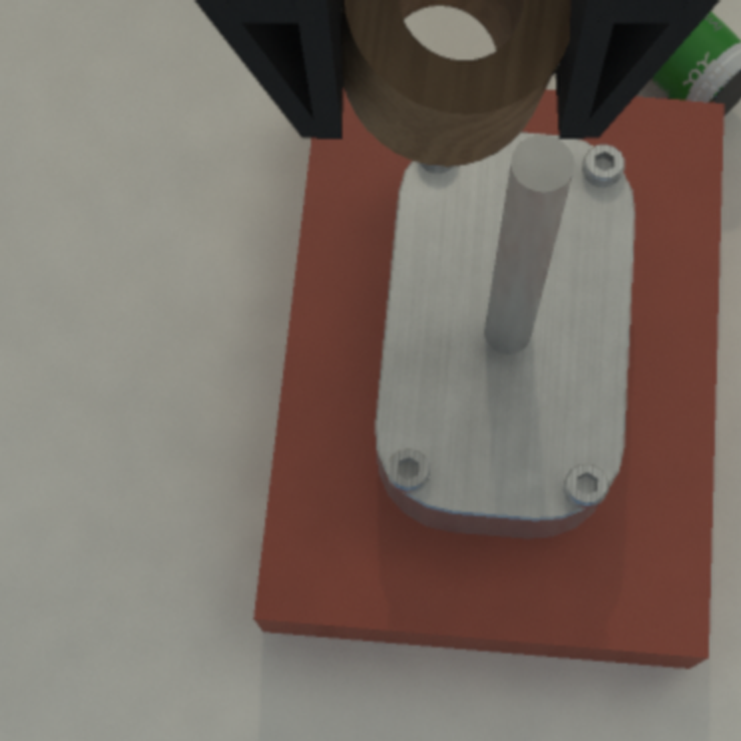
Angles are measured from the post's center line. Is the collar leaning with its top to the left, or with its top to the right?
Top to the right
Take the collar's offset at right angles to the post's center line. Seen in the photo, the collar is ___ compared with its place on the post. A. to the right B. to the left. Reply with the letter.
B
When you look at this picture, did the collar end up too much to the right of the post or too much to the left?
left
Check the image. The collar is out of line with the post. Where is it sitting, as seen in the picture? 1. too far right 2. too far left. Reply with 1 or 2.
2
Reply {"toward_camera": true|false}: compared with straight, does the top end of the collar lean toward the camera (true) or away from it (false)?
{"toward_camera": true}
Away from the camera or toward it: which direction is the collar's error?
Toward the camera.
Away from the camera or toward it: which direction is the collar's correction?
Away from the camera.
